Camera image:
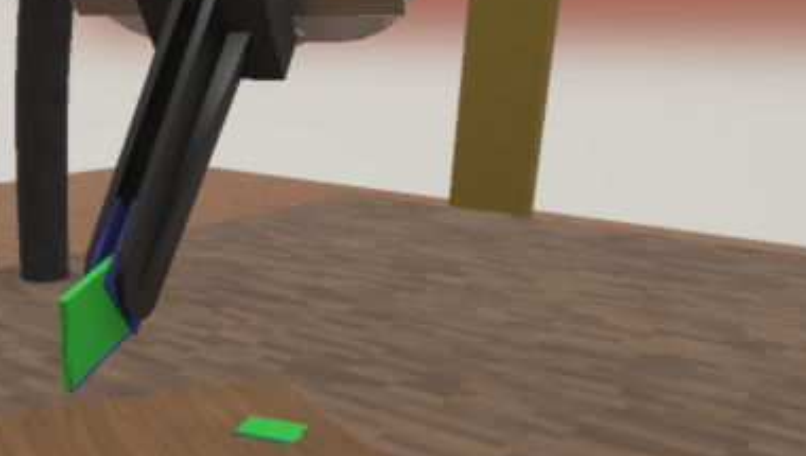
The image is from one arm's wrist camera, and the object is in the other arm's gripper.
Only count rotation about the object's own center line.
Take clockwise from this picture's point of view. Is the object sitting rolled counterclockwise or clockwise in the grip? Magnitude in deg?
Clockwise, 4 degrees
